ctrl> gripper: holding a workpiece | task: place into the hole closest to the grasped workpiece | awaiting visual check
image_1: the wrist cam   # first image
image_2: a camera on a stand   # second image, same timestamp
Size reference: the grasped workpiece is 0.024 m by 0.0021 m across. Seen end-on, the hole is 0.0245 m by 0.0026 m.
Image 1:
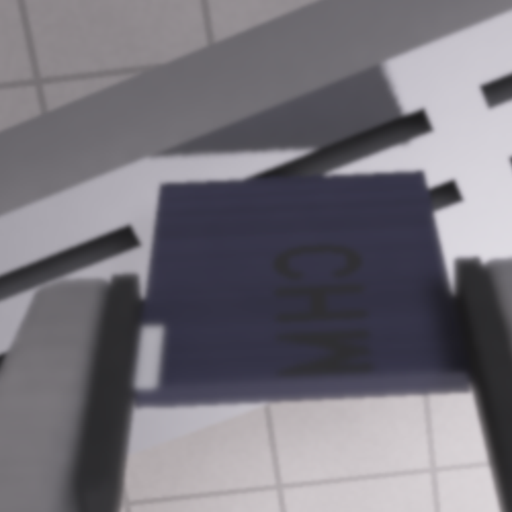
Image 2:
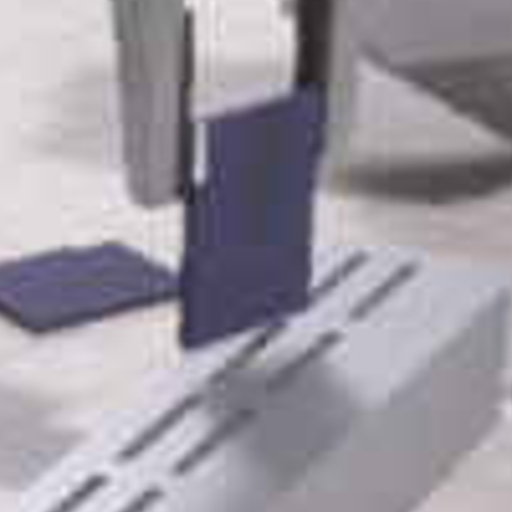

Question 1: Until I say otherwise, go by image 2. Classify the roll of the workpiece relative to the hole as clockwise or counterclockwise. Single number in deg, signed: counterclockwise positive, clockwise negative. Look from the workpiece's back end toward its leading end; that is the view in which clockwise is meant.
-21
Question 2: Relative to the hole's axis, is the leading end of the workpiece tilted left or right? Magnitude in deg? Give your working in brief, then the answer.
Leading end at (244, 330)
30 mm back along its center line: (253, 120)
If it were straight, that would be at (253, 120)
The difference has a component of 0.0 px left
At about 7.46 px/mm, that's 0.0 / 7.46 = 0.0 mm
Its back end leans asin(0.0 / 30) = 0° that way
=> 0°
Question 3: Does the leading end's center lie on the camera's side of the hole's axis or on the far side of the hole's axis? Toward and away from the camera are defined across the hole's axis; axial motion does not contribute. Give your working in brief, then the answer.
Image 2: leading end at (244, 330), hole at (249, 351)
Image 1: leading end at (292, 185), hole at (306, 167)
Let g be the gap along the axis, d the offset away from image 2's camera, and s the offset to the right in image 2
s ≈ -0.9 mm
In image 2 it looks 2.8 mm out along the axis: 0.92 g + 0.38 d = 2.8
In image 1 it looks 1.6 mm out along the axis: 0.45 g - 0.6 d + 0.66 s = 1.6
Solving: g = 3.5 mm, d = -1.0 mm
=> camera's side
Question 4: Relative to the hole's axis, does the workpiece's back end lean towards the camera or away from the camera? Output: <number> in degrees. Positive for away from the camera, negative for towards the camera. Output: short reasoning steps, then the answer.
If it were straight, the workpiece would be seen about 68° from end-on
It's seen about 68° from end-on
Its back end leans 68 - 68 = 0°
=> 0
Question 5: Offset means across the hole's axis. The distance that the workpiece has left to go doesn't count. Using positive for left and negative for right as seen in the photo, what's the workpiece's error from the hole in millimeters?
+0.9 mm
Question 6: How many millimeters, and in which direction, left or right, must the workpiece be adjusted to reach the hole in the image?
0.9 mm, right
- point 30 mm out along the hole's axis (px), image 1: (318, 346)
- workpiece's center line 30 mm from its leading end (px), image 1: (301, 374)
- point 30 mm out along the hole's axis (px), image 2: (259, 142)
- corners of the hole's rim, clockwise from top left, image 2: (204, 380), (275, 319), (293, 323), (222, 383)
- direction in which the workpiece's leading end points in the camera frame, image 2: [-0.04, 0.84, 0.54]
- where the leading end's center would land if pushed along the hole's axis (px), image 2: (242, 353)
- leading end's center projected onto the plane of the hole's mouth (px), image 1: (291, 168)
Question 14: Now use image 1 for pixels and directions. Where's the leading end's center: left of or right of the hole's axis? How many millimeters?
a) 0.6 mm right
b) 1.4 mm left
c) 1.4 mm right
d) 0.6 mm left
b
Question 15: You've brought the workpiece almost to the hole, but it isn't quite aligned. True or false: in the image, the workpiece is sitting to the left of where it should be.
True
